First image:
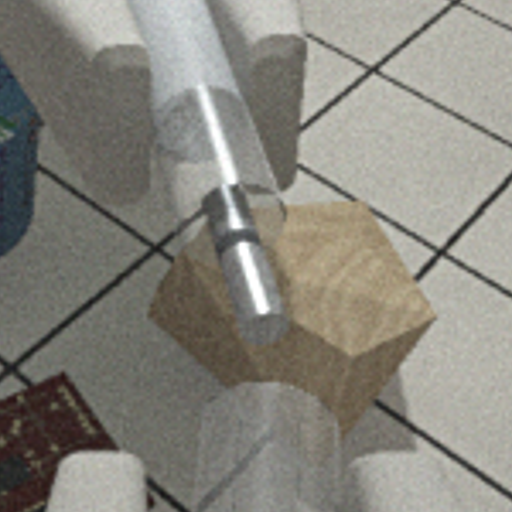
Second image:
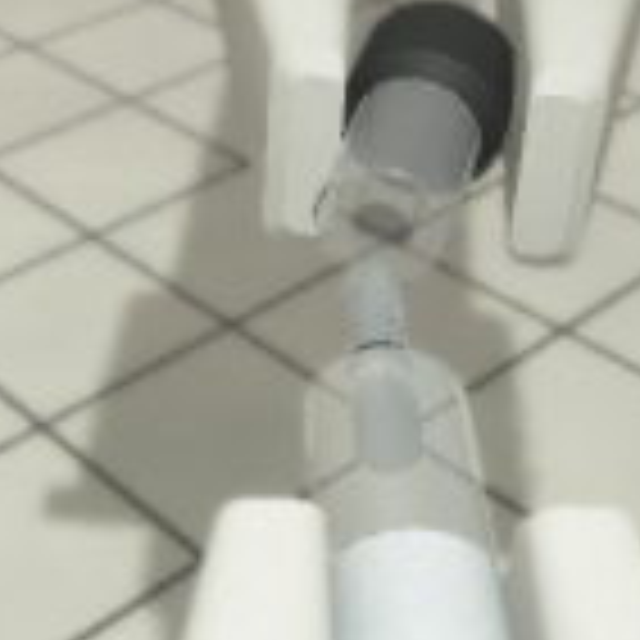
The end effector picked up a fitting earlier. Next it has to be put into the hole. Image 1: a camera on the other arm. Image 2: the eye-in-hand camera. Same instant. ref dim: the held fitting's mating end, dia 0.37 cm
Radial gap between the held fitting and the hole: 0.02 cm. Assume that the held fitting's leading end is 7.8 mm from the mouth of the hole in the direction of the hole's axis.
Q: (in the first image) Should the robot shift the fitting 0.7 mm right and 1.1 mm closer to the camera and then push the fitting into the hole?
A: No. That move goes the wrong way. Tilt the fitting's tail end 17° right, pivoting on its leading end. Move the fitting 0.7 mm right and 1.1 mm farther from the camera. Then guide it straight in.
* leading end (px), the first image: (265, 329)
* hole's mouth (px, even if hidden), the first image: (269, 423)
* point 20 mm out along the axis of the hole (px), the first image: (280, 230)
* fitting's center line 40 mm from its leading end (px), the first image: (168, 31)
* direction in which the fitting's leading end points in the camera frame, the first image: [0.11, 0.61, -0.79]
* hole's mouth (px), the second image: (380, 228)
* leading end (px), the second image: (368, 287)
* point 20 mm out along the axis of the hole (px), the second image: (308, 425)
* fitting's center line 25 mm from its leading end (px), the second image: (410, 603)
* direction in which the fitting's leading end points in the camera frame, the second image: [0.01, -0.50, 0.87]
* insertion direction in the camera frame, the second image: [0.30, -0.48, 0.82]
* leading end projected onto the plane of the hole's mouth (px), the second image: (393, 218)
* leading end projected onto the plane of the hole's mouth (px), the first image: (259, 412)
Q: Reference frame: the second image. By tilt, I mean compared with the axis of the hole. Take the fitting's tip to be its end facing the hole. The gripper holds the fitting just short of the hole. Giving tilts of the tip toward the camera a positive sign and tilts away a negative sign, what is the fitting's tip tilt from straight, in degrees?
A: -4°
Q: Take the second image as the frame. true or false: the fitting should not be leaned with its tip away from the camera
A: true
